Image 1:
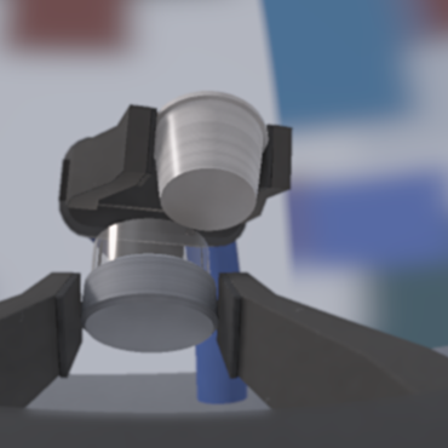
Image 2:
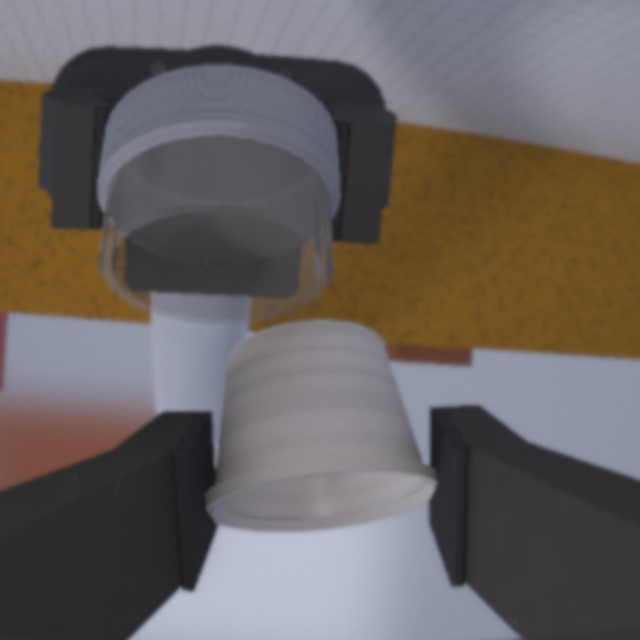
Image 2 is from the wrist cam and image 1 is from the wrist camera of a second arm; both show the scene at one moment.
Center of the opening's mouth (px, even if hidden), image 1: (150, 253)
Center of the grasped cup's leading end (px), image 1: (208, 201)
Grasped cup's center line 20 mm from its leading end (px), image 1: (208, 149)
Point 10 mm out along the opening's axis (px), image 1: (151, 225)
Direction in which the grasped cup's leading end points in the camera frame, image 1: [-0.08, 0.79, -0.61]
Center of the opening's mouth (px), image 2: (216, 271)
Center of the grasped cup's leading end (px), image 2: (306, 356)
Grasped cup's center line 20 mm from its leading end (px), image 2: (319, 476)
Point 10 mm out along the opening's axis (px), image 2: (214, 335)
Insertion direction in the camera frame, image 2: [-0.04, -0.89, 0.46]
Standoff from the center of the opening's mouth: 0.0044 m
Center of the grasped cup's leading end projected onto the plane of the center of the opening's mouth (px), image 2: (305, 331)
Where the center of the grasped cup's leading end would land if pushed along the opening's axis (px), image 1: (209, 214)

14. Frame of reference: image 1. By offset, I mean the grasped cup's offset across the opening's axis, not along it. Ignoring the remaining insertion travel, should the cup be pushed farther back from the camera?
Yes.

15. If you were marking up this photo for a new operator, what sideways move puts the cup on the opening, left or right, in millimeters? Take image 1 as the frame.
Left, 16.1 mm

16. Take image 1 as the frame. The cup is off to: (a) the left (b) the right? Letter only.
b

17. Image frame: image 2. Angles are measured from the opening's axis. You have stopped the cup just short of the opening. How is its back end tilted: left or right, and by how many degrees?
Right, 4°
